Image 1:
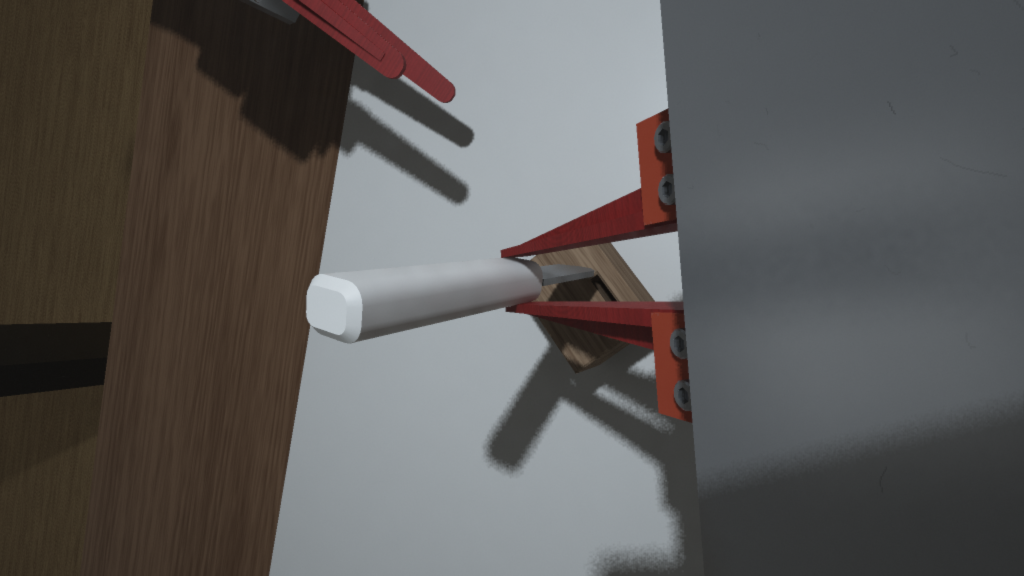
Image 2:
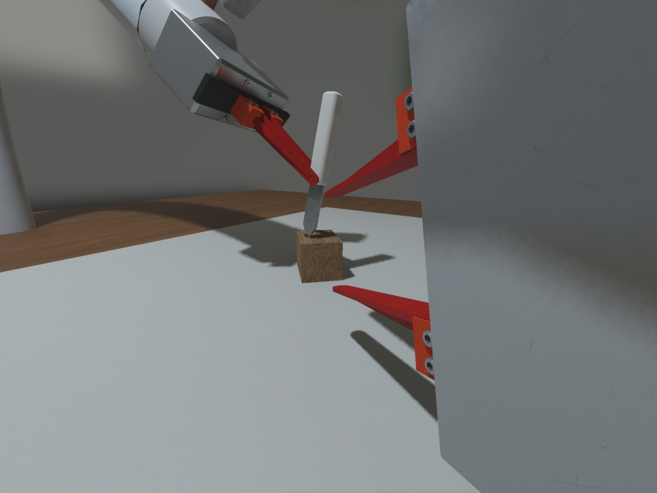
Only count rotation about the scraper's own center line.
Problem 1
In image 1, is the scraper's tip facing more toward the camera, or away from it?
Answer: Away

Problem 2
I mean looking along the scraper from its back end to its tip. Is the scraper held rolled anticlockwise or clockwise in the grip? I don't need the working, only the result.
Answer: Clockwise

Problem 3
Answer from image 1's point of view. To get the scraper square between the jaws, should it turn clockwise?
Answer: No
